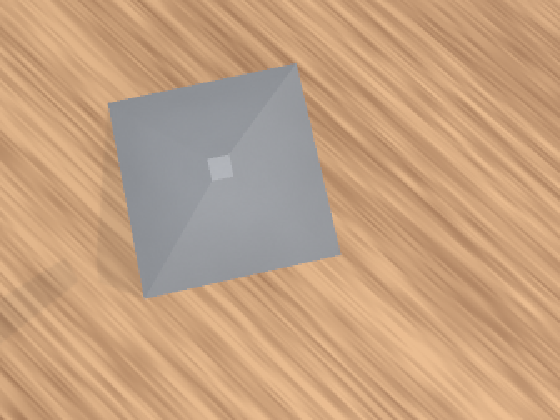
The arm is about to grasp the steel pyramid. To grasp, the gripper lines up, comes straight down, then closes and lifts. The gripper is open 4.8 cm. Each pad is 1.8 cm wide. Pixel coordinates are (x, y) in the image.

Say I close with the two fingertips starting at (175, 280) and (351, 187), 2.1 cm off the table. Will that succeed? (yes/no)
no
